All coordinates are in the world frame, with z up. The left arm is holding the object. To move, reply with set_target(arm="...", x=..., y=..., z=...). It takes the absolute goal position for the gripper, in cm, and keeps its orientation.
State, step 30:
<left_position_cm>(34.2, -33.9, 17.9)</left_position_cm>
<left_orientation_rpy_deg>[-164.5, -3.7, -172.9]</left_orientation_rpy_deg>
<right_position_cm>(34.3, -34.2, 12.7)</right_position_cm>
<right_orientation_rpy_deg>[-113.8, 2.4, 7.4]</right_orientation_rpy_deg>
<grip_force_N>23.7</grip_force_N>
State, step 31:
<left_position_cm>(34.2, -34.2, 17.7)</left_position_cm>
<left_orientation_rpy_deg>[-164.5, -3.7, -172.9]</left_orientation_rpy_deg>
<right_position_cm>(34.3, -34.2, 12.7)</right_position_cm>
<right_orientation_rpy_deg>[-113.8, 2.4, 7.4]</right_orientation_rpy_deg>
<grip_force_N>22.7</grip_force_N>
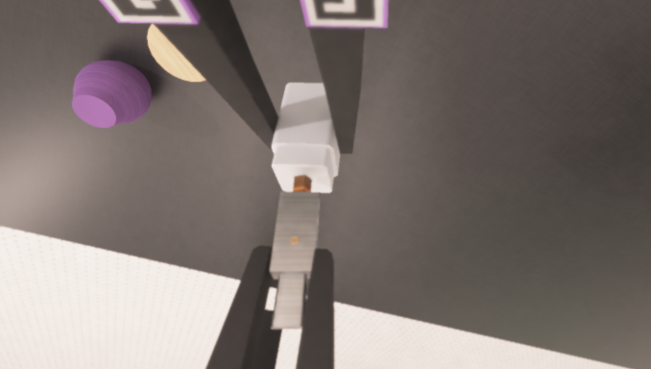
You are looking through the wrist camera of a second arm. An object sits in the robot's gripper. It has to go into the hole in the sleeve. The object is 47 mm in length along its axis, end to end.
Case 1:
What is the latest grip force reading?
22.7 N

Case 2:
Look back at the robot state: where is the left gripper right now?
(34.2, -34.2, 17.7)
